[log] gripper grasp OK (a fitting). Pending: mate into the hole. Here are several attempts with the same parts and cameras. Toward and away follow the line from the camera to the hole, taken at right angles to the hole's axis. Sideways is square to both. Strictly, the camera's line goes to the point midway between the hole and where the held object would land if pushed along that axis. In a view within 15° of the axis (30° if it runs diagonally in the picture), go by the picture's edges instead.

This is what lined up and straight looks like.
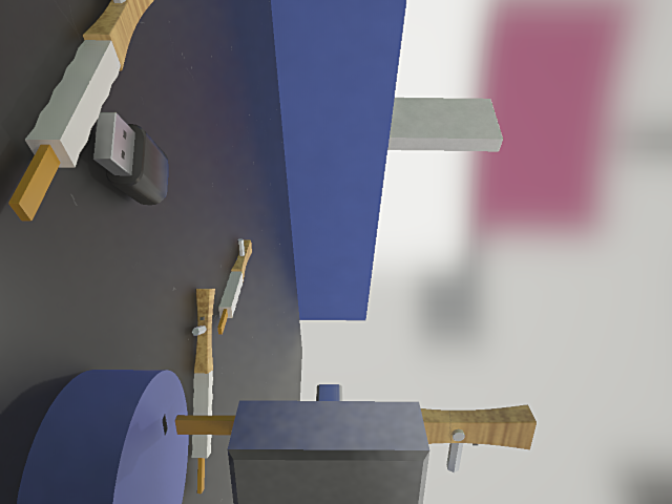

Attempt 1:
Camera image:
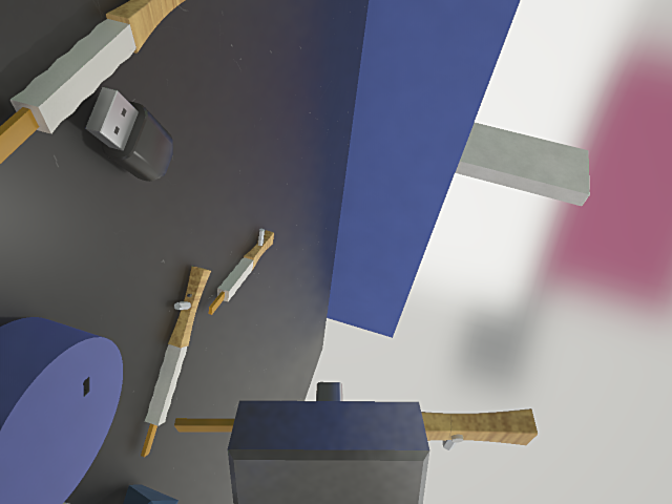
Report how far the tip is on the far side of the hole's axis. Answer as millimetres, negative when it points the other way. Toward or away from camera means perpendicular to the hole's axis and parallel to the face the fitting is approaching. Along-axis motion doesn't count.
-3.6

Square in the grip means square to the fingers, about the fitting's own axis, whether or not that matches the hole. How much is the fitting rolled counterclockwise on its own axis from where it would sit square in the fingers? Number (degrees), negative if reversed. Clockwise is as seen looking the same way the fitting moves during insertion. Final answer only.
26

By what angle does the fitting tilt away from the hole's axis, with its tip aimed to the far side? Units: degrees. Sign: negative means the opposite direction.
0

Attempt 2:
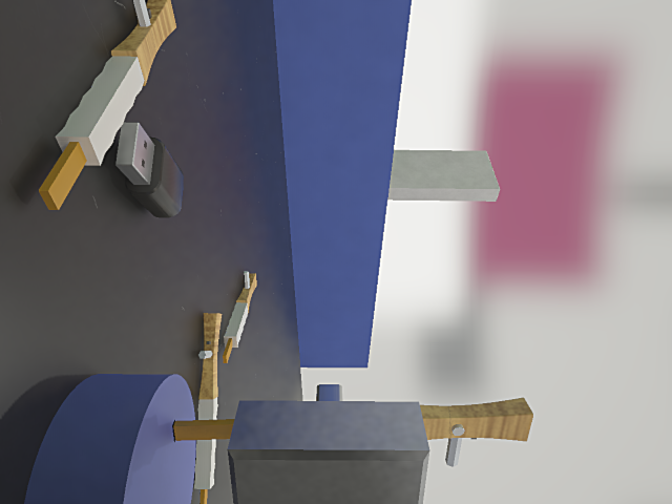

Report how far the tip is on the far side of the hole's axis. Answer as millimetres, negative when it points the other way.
-0.1

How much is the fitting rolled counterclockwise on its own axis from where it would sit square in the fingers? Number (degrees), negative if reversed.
0

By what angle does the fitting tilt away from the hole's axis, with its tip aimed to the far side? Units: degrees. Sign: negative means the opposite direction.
-3

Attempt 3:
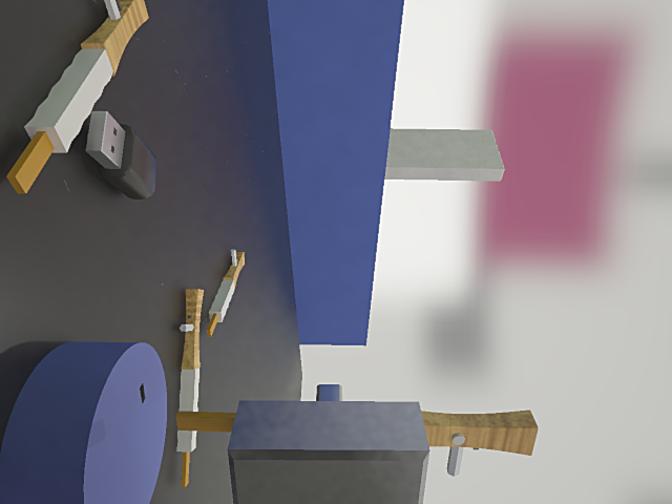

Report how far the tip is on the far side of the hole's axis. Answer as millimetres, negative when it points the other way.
-8.0

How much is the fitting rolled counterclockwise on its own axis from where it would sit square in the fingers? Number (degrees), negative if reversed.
0

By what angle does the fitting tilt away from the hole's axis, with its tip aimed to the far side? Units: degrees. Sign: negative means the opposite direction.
1

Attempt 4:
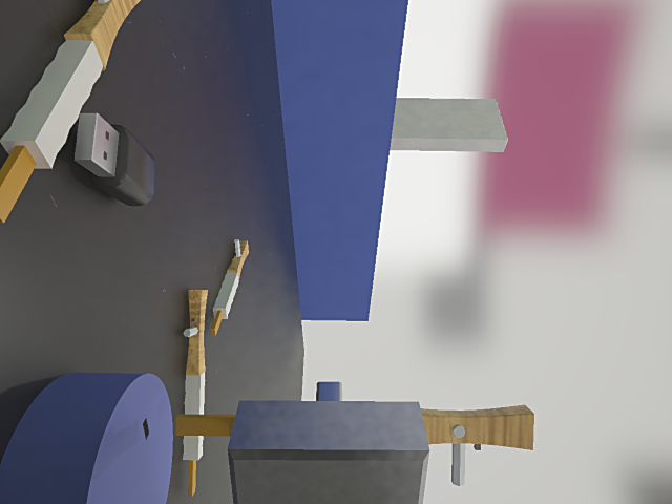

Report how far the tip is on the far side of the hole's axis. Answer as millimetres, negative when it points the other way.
1.0

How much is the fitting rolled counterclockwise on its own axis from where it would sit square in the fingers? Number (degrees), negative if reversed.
-23

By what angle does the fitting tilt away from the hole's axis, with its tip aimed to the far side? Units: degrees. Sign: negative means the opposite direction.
0

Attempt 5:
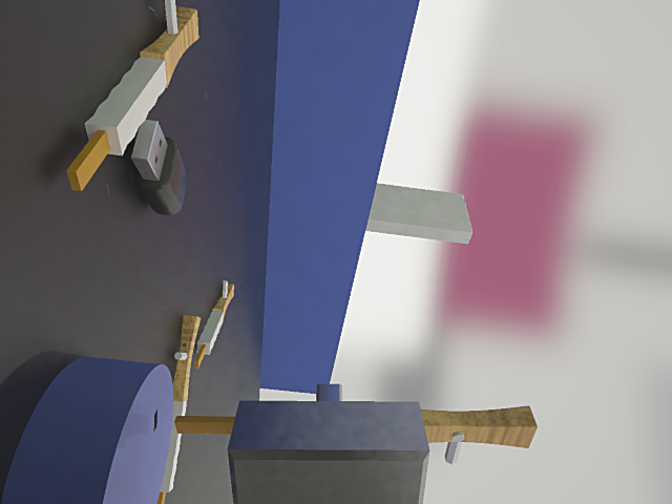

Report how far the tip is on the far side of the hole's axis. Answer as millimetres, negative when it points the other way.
-0.9

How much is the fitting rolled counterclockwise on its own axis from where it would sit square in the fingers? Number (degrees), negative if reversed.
11

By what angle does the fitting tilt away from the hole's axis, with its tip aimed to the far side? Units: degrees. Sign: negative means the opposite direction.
5

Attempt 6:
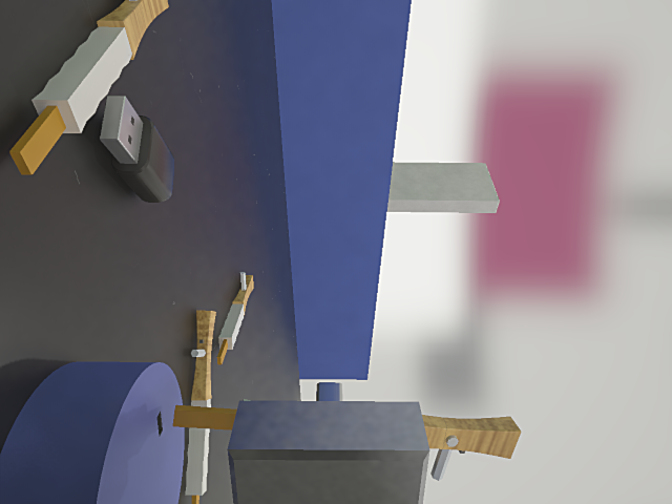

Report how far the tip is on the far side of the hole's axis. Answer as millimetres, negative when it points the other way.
2.6

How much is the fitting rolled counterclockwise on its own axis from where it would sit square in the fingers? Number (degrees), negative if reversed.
-5

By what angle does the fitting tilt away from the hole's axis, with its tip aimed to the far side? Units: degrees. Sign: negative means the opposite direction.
-13

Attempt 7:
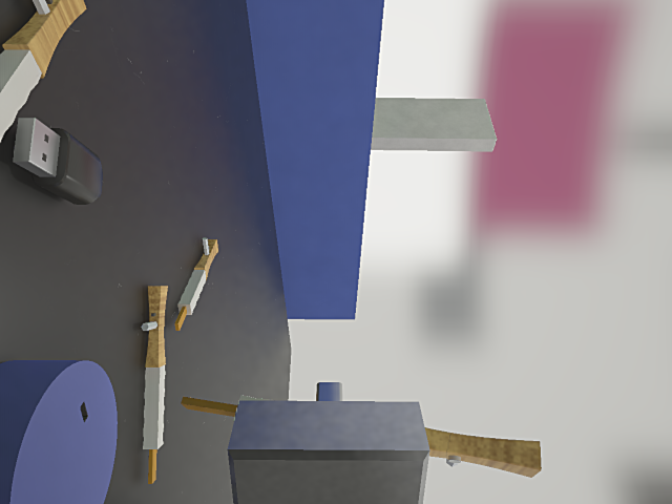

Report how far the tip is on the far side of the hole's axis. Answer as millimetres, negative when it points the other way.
-1.7

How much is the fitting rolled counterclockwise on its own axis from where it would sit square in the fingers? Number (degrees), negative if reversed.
30

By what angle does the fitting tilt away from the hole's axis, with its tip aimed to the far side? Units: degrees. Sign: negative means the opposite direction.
8
